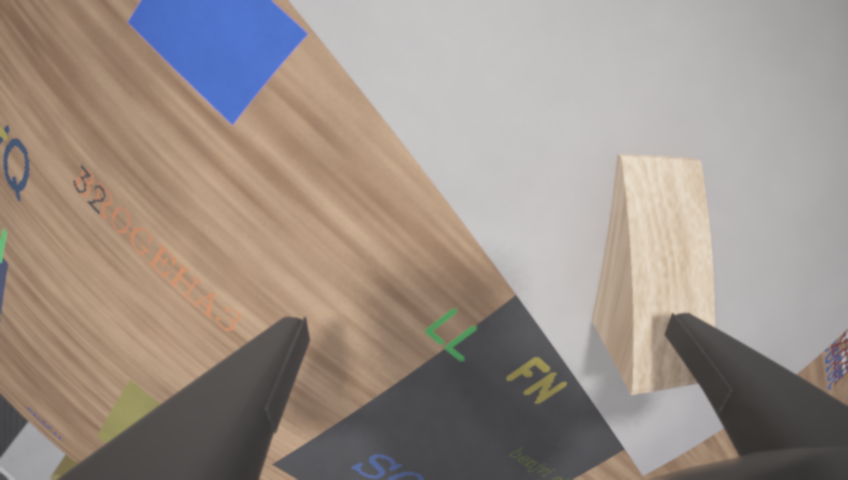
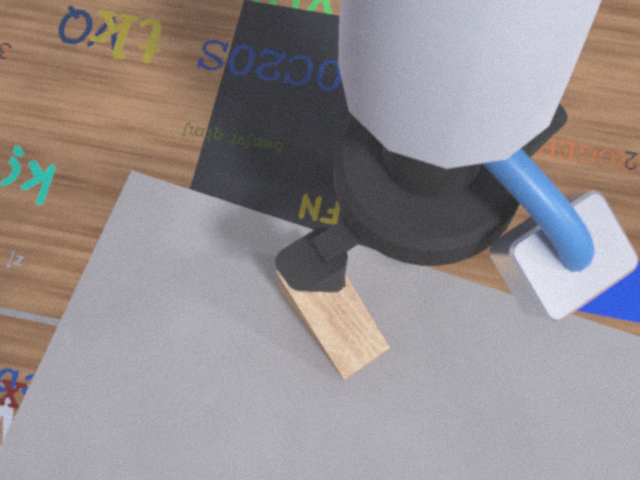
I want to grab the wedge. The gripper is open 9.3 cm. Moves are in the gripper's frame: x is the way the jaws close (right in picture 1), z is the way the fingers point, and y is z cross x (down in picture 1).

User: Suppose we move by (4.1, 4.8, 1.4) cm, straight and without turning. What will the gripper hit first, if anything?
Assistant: The wedge

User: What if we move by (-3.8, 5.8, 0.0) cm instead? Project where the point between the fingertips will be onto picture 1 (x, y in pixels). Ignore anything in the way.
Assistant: (362, 468)

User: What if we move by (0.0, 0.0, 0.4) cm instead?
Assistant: (498, 321)
